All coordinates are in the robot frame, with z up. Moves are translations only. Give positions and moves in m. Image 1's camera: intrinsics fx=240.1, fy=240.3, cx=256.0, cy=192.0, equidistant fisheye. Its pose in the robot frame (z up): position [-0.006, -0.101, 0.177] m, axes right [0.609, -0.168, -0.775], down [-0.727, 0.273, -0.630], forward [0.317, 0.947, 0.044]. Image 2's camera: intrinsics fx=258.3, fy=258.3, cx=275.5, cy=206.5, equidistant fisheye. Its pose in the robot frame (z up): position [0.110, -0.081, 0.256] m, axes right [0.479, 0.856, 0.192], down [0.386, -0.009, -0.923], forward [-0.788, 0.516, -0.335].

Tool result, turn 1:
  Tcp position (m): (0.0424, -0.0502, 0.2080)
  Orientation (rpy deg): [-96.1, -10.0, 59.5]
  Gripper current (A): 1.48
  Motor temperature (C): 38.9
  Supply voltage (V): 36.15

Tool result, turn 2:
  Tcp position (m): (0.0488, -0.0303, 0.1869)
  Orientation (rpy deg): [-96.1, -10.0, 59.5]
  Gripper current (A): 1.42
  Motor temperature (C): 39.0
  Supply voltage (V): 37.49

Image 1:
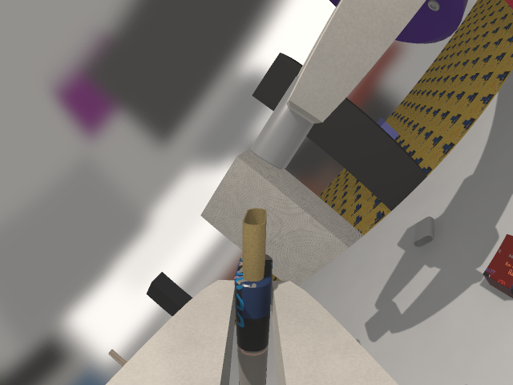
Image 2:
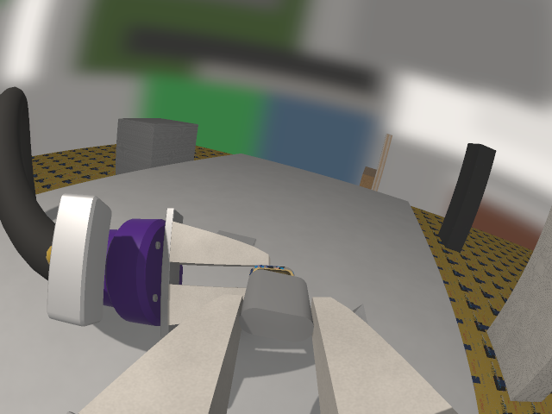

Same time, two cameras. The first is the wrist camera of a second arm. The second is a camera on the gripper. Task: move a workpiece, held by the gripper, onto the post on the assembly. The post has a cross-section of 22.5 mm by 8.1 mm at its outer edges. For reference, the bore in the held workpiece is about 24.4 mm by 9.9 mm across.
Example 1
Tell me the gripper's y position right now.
-0.0303 m
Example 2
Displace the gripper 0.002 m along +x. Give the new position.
(0.0508, -0.0303, 0.1869)
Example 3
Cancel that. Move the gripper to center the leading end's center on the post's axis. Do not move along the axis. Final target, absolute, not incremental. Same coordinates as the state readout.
(0.0451, -0.0310, 0.1904)
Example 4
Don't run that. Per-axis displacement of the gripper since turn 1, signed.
(0.0064, 0.0199, -0.0211)
